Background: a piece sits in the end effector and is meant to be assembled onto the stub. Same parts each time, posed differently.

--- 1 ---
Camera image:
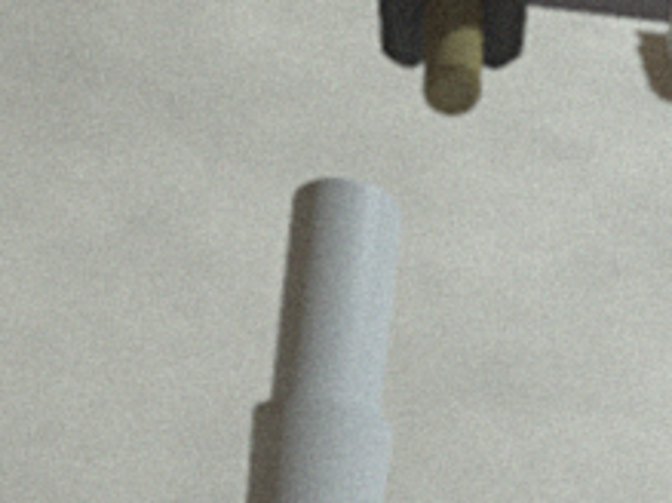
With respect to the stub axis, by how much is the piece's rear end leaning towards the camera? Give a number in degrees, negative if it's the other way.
-17
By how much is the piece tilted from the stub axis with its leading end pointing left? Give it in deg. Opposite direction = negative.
-4
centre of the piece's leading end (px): [347, 206]

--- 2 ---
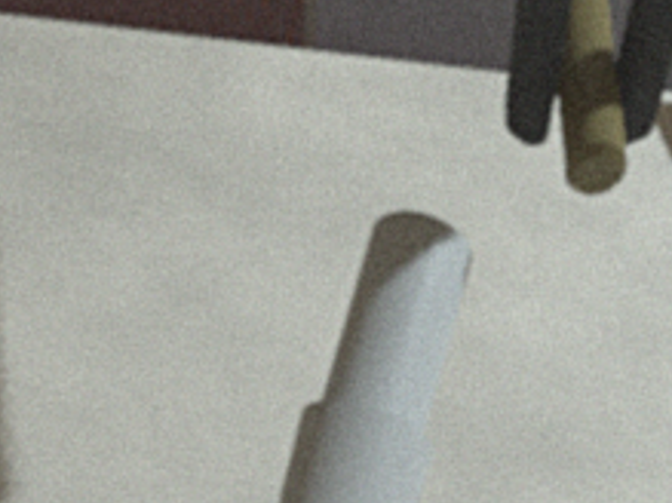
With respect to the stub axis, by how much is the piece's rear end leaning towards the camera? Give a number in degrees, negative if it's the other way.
-11
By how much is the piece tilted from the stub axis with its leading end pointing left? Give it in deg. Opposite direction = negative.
-18
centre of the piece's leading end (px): [422, 243]

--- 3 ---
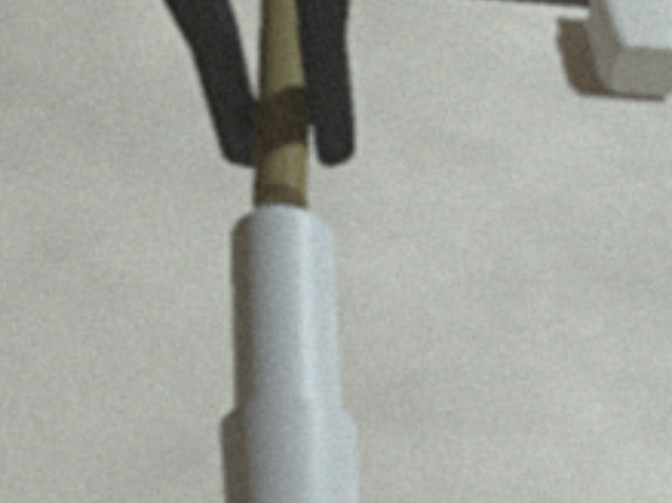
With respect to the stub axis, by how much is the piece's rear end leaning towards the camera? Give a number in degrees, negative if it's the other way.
-5
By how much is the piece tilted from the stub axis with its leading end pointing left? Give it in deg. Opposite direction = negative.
3
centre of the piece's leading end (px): [281, 238]
